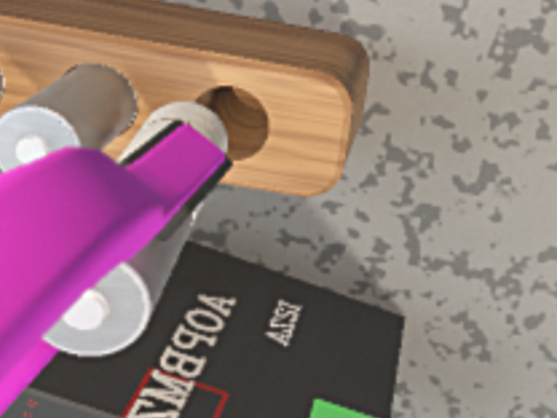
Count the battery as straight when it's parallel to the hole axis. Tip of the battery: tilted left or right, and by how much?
Left by 5.6°
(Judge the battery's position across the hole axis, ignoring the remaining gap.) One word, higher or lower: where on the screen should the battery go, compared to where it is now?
lower
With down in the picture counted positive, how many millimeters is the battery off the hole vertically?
-1 mm
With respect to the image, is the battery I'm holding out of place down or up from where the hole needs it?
up
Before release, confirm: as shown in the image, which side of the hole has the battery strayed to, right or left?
Left
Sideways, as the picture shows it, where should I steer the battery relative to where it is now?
Further right
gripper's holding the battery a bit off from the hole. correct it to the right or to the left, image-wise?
to the right
